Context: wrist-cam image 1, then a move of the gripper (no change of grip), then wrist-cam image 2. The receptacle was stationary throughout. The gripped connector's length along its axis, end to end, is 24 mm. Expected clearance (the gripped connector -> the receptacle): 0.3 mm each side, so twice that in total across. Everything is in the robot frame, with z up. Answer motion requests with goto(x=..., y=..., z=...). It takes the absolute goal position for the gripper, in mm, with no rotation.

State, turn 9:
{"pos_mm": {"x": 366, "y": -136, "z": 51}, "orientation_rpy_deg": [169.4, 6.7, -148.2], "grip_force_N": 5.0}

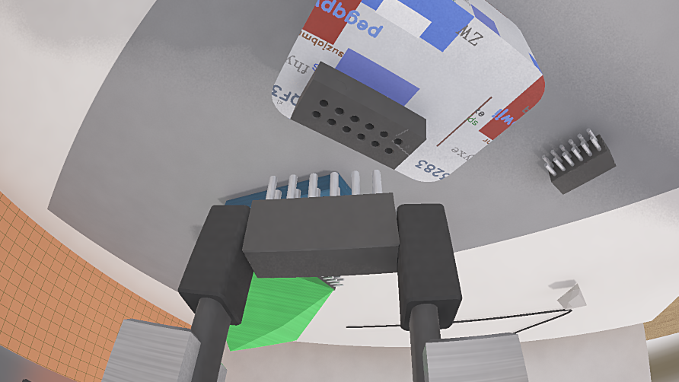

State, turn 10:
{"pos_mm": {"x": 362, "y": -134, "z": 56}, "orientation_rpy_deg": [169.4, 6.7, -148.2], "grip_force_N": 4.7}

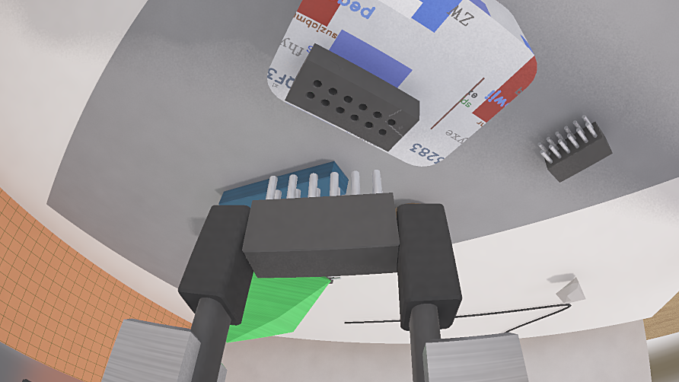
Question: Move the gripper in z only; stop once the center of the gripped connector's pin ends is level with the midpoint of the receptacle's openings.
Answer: goto(x=362, y=-134, z=28)
